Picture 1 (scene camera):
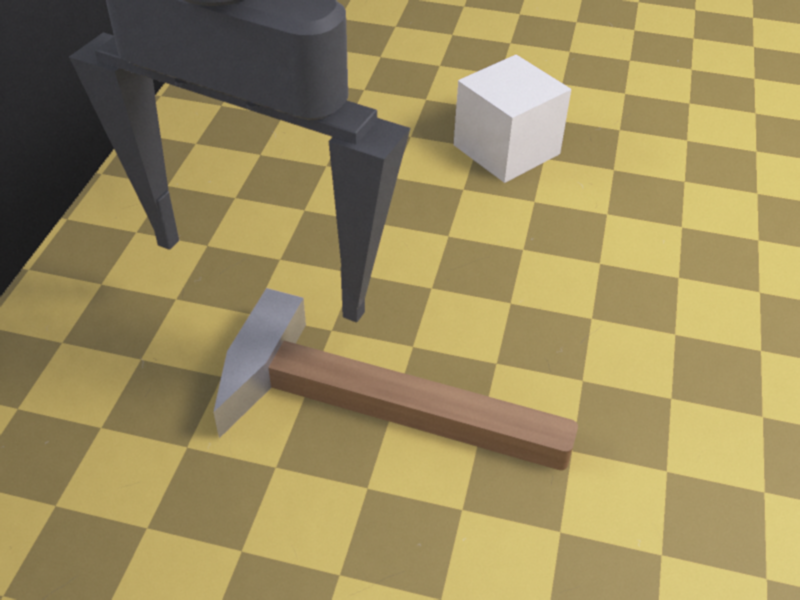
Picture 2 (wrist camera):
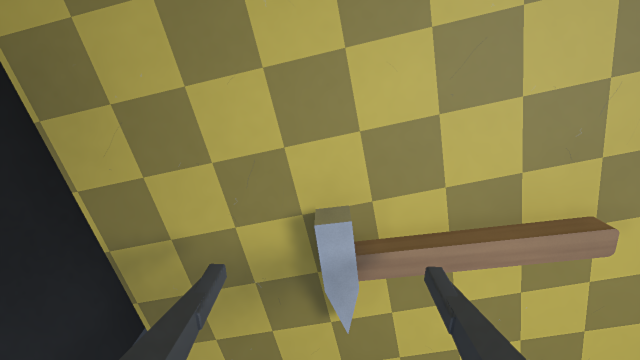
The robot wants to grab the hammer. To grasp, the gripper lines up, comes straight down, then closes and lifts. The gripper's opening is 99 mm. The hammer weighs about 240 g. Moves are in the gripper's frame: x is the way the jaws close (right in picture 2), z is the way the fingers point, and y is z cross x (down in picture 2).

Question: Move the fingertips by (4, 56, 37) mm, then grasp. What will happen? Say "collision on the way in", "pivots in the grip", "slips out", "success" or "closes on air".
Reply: success

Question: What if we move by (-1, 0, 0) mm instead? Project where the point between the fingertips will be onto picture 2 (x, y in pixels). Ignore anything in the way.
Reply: (322, 272)

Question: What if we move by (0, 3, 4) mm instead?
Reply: (324, 272)

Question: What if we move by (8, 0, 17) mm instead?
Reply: (339, 252)

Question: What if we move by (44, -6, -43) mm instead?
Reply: (448, 338)

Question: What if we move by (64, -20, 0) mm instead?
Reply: (459, 238)

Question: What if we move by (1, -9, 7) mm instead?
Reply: (327, 249)

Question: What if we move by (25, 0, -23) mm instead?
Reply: (382, 307)

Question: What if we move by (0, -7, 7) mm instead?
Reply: (325, 252)
